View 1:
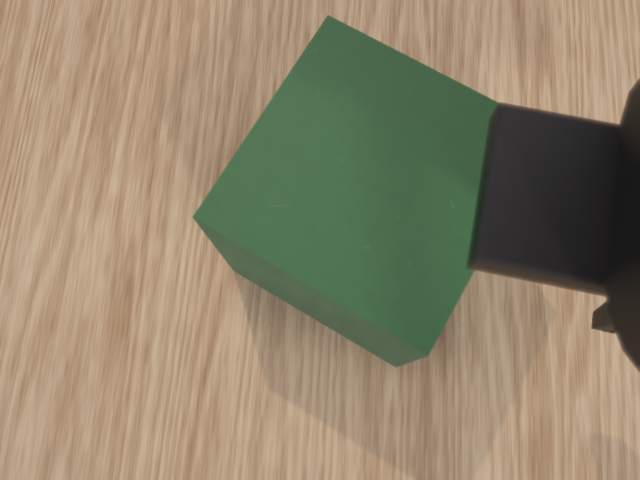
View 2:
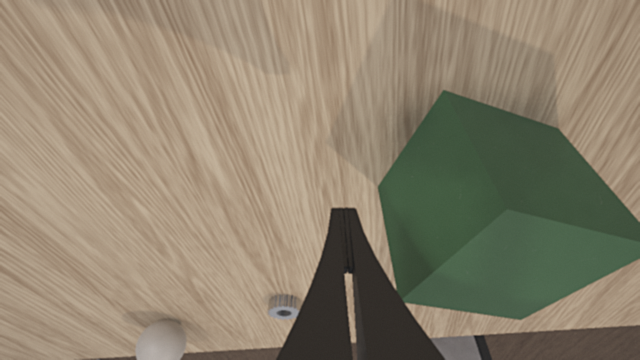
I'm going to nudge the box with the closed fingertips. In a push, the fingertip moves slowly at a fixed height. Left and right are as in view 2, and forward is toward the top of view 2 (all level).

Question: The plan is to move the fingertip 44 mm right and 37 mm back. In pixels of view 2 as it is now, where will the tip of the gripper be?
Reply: (437, 261)

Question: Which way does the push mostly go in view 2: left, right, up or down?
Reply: right

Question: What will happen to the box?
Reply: It slides, and turns counterclockwise by about 25° (seen from above).

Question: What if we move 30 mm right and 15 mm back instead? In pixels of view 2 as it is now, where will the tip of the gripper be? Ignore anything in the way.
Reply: (415, 234)

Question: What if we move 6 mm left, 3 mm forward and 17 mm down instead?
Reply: (325, 172)

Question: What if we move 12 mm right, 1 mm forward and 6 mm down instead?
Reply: (374, 196)

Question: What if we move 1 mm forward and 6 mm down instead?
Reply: (342, 196)

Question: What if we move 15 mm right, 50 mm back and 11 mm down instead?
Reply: (366, 256)
